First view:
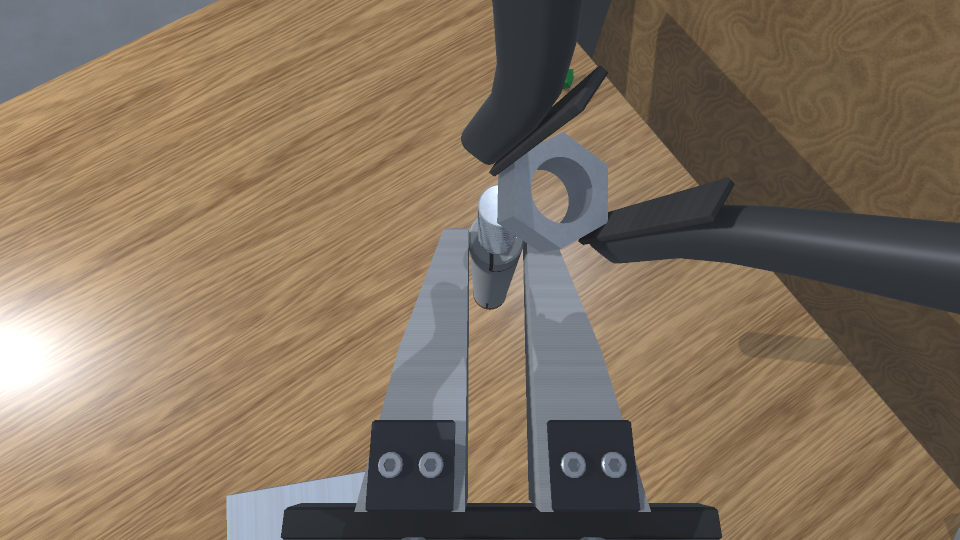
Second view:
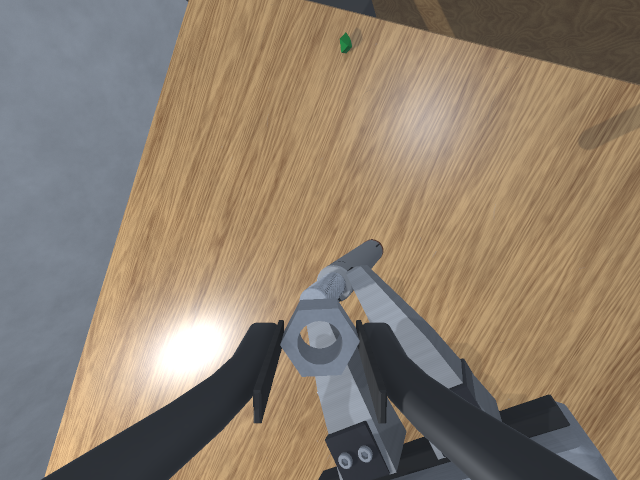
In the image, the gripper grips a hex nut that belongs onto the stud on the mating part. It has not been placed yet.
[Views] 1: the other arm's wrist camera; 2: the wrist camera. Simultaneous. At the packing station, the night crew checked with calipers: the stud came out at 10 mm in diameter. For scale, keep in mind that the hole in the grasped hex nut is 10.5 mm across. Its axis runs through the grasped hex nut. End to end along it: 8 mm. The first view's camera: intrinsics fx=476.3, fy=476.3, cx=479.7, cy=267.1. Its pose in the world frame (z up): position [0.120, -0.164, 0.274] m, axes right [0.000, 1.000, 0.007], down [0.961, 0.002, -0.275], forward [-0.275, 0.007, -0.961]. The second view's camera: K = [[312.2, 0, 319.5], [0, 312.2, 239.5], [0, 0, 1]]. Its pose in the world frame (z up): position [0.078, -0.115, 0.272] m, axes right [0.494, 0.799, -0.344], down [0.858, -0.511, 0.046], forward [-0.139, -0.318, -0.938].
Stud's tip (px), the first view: (500, 205)
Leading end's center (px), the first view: (541, 199)
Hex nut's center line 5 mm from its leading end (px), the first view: (553, 194)
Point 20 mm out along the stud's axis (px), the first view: (505, 165)
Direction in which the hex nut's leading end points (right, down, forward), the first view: [-0.27, 0.04, 0.96]
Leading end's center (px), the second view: (319, 328)
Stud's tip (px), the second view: (313, 302)
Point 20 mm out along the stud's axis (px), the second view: (287, 325)
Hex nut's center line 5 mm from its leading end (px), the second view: (319, 336)
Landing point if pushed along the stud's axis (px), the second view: (337, 307)
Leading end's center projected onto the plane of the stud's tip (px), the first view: (530, 228)
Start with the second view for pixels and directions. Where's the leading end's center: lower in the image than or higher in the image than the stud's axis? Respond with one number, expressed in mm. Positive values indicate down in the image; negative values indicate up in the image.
0.8
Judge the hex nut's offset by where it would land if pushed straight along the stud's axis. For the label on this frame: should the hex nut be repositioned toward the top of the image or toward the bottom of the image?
Top
